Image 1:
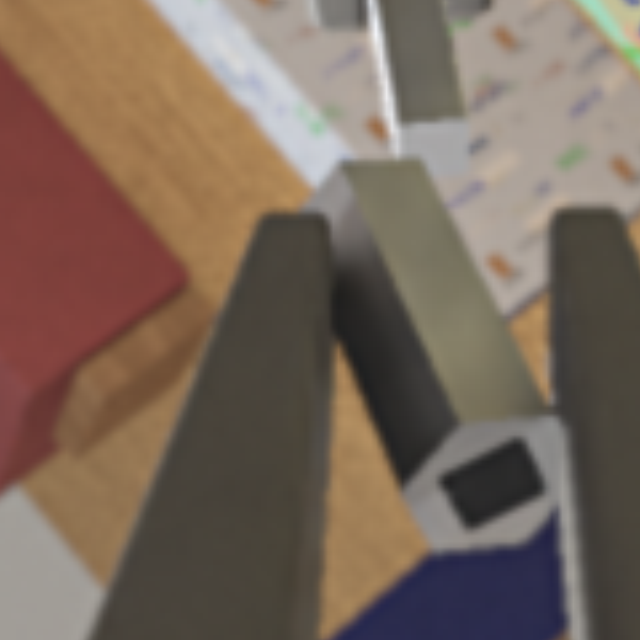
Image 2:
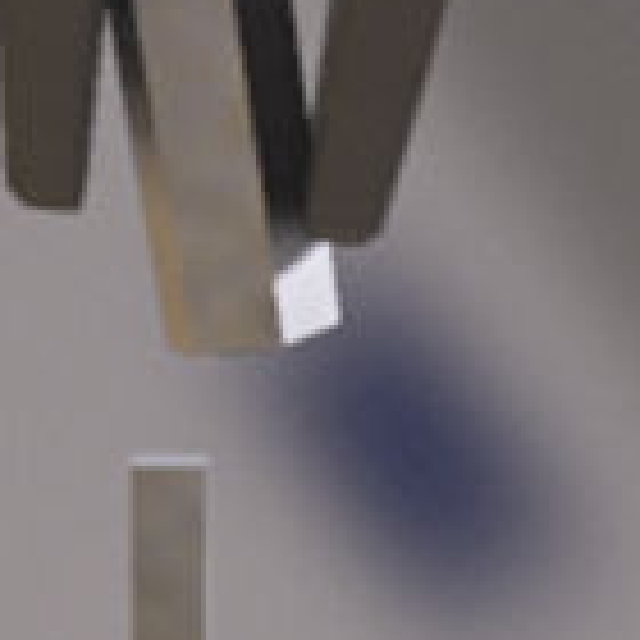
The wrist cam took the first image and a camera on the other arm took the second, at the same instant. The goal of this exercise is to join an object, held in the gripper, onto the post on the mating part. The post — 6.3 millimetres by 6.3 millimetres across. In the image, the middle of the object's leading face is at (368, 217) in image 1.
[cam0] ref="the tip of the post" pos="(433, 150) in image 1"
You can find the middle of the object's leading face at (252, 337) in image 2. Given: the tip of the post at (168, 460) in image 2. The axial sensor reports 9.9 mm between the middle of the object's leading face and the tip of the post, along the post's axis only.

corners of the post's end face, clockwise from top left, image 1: (395, 125), (470, 118), (470, 173), (398, 180)
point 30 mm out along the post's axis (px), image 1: (483, 411)
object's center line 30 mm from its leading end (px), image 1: (484, 465)
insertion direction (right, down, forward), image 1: [-0.12, -0.67, 0.73]
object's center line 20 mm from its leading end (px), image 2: (209, 70)
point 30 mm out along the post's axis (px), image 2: (168, 66)
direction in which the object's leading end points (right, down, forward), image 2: [0.18, 0.91, 0.38]
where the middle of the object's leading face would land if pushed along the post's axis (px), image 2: (250, 464)
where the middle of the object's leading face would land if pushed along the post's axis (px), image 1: (356, 138)
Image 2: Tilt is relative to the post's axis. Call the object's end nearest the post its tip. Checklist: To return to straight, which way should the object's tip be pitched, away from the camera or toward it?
The tip should be pitched 6° toward the camera.
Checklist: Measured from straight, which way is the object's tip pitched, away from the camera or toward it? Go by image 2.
The tip is pitched 6° away from the camera.
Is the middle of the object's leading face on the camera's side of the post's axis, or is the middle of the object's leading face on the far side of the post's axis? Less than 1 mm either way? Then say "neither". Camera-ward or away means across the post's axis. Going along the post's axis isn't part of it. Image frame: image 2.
camera's side
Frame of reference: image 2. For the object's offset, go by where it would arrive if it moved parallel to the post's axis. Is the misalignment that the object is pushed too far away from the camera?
No
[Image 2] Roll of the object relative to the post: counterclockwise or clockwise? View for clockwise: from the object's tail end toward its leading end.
counterclockwise
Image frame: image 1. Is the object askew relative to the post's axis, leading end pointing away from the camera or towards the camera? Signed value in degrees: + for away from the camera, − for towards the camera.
4
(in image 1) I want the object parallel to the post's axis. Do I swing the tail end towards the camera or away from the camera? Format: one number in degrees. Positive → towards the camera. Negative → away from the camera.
-4
